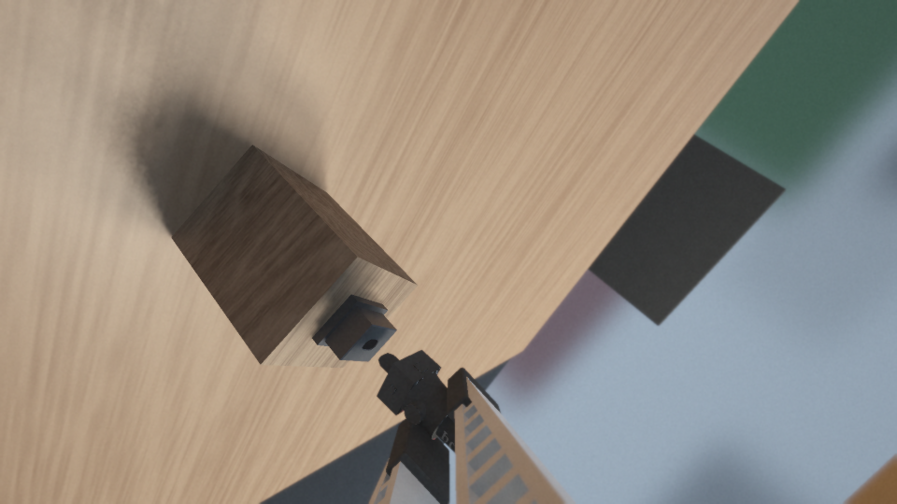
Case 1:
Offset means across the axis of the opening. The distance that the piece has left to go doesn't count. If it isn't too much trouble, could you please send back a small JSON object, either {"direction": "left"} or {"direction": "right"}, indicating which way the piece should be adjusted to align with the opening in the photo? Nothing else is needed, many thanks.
{"direction": "left"}

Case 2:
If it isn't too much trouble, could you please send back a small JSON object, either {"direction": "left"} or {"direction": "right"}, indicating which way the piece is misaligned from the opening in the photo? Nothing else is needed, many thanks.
{"direction": "right"}

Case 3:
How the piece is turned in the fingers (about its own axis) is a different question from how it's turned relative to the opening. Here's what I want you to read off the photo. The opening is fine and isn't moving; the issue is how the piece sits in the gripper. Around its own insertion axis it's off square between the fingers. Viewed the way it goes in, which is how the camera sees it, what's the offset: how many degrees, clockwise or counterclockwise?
28 degrees counterclockwise

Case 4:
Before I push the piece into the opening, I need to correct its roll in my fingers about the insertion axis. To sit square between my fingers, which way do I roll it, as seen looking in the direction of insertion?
Clockwise

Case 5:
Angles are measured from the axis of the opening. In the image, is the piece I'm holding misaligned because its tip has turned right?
No

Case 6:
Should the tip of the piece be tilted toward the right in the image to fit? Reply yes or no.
yes

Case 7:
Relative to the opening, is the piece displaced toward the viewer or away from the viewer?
Away from the viewer

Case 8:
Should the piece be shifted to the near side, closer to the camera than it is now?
Yes

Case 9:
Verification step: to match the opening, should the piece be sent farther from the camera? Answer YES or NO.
NO

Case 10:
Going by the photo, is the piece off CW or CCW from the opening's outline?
It's off 24° CCW.
